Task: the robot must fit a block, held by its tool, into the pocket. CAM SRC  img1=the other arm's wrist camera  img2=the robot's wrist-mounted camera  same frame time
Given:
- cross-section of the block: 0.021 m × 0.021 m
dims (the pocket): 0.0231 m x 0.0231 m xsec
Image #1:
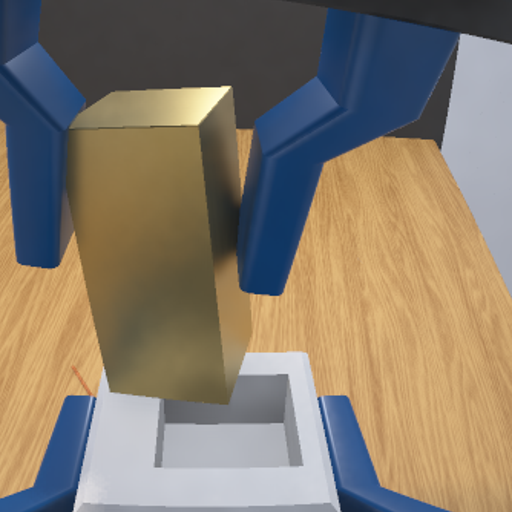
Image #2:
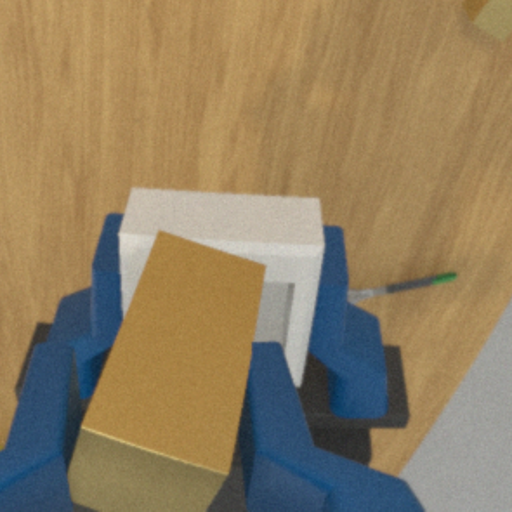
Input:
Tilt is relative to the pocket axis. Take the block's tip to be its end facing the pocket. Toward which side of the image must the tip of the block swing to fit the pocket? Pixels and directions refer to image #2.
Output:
Left
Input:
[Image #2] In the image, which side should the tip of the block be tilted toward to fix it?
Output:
Left
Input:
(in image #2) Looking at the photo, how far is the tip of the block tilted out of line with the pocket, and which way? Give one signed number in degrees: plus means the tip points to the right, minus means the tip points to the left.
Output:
5.6°
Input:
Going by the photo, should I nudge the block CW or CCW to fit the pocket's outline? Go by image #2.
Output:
Nudge it 14.3° CCW.
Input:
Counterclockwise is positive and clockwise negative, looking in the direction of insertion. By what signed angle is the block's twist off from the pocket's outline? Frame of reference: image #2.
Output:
-14.3°
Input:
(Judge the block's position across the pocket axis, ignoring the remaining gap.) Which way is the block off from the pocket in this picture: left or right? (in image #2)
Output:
left
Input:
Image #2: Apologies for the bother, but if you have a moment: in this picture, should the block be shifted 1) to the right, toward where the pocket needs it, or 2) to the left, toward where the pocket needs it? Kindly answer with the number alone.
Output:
1
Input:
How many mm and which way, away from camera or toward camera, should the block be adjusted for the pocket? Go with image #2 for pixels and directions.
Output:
11.5 mm away from the camera.
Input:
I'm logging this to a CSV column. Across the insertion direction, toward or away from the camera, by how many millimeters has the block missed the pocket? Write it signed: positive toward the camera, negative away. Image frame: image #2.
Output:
11.5
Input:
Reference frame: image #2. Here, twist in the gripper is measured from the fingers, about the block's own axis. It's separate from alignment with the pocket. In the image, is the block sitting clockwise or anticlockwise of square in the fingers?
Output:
clockwise
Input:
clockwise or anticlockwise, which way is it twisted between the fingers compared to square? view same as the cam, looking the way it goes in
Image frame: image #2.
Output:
clockwise
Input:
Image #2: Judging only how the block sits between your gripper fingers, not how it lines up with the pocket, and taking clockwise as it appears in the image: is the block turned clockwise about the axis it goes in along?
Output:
Yes
